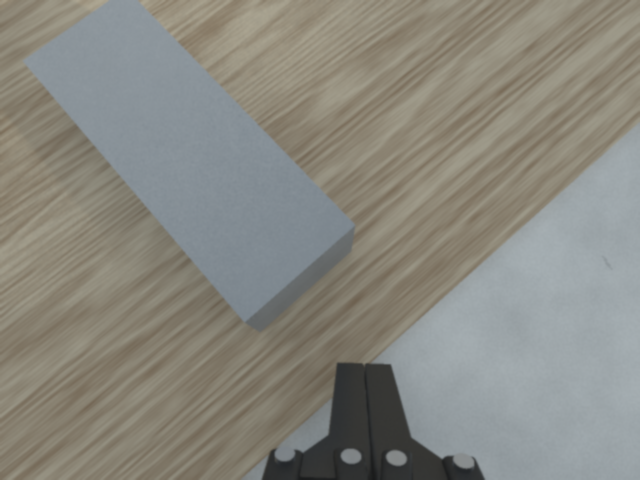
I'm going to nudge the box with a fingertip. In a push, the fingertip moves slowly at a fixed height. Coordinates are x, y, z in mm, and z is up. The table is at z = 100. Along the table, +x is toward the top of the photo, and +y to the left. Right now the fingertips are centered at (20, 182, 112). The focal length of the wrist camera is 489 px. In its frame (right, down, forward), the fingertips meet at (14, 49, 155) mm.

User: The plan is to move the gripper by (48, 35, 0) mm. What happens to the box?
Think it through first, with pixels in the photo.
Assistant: The push goes from (362, 393) to (258, 249).
In the photo, it goes mostly up.
The center of mass is at (192, 159). Projected to the push's height, it's at (195, 163).
The push's line passes through the center of mass.
Pushing up, through the center of mass, slides it with almost no turn.
Answer: It slides along with almost no turn.
